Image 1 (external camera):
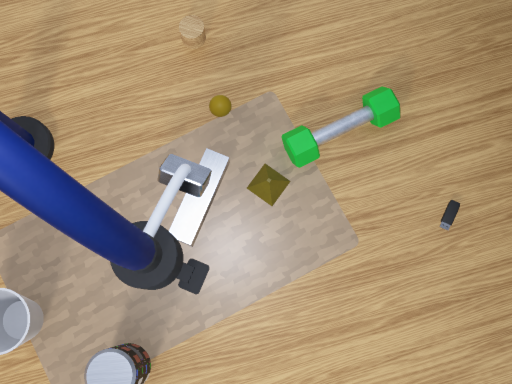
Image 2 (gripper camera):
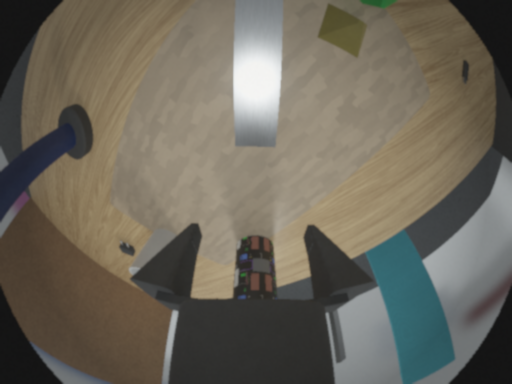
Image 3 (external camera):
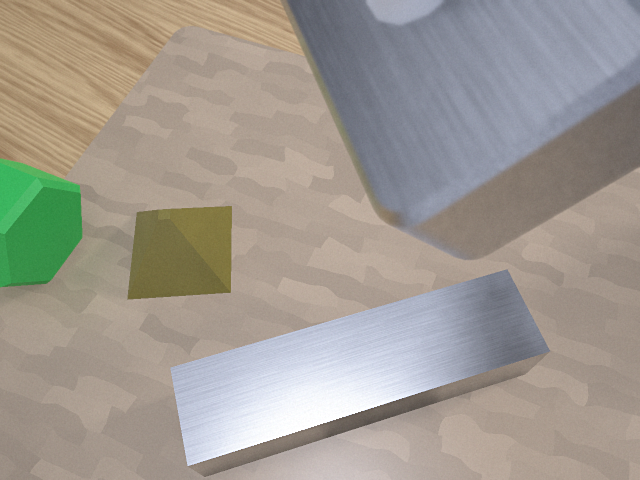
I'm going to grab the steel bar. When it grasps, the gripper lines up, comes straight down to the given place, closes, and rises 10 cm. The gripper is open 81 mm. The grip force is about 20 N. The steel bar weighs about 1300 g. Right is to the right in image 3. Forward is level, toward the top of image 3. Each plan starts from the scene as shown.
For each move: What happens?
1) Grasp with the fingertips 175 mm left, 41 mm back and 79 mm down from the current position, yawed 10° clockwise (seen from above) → It swings in the fingers, since they grip too far from its center of mass.
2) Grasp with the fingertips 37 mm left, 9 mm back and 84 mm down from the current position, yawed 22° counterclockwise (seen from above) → It slips out of the fingers as they lift.
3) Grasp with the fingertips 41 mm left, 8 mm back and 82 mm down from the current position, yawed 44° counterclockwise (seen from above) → It slips out of the fingers as they lift.
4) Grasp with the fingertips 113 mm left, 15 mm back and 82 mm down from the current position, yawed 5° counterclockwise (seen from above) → It's held firmly, and lifts cleanly.
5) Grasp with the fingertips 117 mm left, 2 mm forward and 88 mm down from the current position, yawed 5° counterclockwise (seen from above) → A finger hits the steel bar on the way in.
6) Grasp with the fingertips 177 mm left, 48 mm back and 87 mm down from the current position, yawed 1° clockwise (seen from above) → It swings in the fingers, since they grip too far from its center of mass.
